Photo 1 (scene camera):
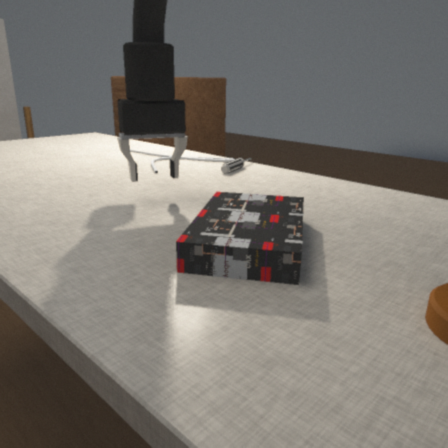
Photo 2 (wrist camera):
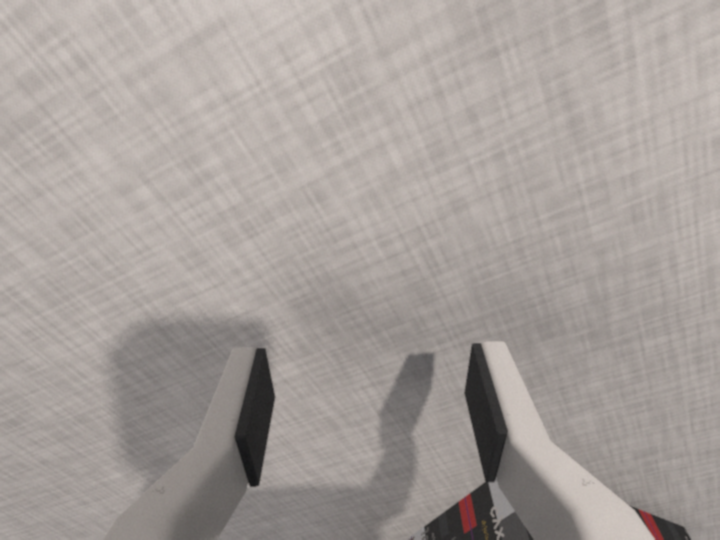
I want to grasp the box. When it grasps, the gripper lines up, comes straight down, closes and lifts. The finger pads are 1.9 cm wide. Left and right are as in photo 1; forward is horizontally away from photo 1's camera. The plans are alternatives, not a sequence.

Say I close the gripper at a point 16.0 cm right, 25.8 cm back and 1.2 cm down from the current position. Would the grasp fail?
Yes.

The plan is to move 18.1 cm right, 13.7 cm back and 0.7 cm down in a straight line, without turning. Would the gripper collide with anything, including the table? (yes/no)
yes
